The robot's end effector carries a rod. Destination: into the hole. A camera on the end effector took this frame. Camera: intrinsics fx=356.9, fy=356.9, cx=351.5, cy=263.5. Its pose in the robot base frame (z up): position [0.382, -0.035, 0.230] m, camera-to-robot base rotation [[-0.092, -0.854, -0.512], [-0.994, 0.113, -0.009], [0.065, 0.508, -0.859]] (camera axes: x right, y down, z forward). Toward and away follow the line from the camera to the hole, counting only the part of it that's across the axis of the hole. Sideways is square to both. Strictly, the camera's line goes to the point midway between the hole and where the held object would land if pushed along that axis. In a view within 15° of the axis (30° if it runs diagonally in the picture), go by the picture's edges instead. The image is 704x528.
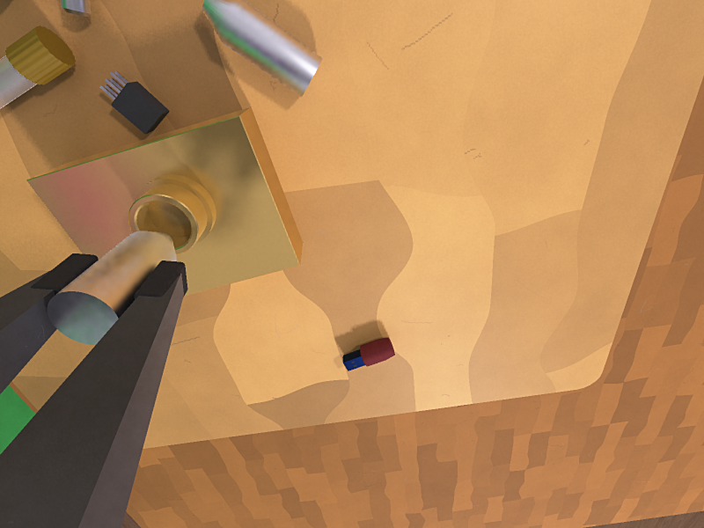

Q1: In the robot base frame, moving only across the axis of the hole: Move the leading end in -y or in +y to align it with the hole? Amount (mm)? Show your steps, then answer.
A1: Move right ≈ -3.0 mm, along [-0.79, -0.61, 0.00]
Move away from the camera ≈ 2.8 mm, along [-0.61, 0.79, 0.00]
y: -3.0 × -0.61 + 2.8 × 0.79 = 4.0 mm
Answer: +y, 4.0 mm
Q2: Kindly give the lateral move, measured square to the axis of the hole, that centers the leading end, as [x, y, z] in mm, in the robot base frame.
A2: [0.7, 4.1, 0.0]
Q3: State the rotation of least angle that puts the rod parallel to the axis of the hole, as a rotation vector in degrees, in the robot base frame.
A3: [3, -1, 0]
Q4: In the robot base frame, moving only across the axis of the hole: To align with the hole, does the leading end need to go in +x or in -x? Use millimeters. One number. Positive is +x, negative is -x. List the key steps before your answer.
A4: Move right ≈ -3.0 mm, along [-0.79, -0.61, 0.00]
Move away from the camera ≈ 2.8 mm, along [-0.61, 0.79, 0.00]
x: -3.0 × -0.79 + 2.8 × -0.61 = 0.7 mm
Answer: +0.7
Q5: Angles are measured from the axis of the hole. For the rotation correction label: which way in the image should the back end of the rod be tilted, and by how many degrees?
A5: Right, 3°
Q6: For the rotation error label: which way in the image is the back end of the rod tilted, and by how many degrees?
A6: Left, 3°
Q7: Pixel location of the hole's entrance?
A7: [163, 226]
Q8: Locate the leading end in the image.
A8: [163, 240]
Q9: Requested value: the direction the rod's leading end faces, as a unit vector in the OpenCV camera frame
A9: [-0.02, -0.50, 0.87]
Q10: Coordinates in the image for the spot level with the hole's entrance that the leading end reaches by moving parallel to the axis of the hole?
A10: [175, 226]
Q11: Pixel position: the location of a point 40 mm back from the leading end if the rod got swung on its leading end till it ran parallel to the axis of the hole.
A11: [98, 316]
